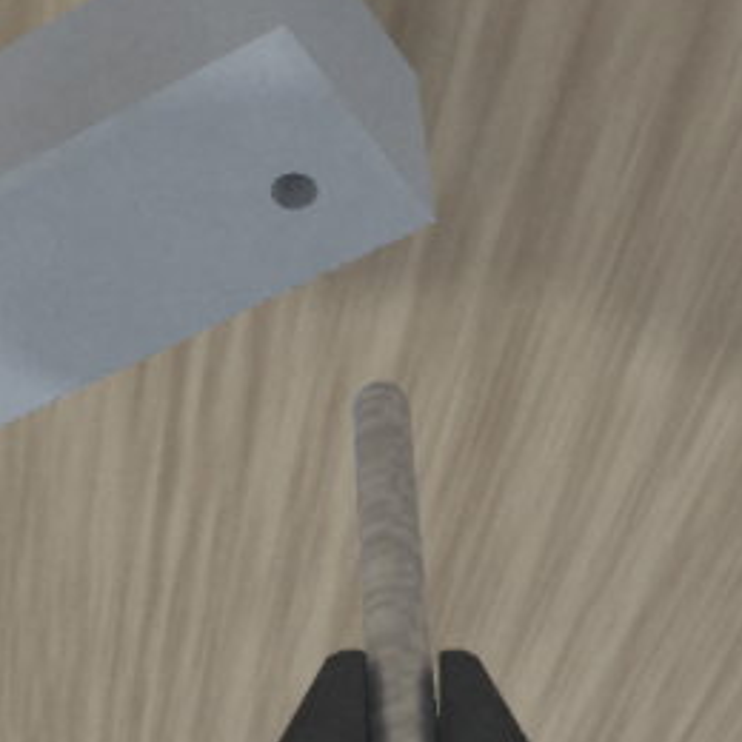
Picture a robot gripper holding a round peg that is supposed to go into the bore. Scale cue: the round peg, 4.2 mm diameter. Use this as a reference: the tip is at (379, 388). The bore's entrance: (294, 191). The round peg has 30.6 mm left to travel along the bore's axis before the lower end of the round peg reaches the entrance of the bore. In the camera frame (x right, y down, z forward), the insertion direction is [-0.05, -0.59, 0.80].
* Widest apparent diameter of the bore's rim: 48 px
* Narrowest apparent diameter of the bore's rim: 36 px
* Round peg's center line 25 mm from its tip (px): (402, 722)
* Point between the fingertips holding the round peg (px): (402, 673)
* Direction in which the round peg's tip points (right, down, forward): [-0.04, -0.63, 0.78]
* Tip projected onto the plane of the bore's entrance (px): (360, 128)
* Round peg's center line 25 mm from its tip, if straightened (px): (404, 712)
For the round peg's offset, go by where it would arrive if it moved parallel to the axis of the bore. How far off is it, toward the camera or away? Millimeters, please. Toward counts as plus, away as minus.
+7.0 mm
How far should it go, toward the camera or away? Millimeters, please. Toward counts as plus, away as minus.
-7.0 mm
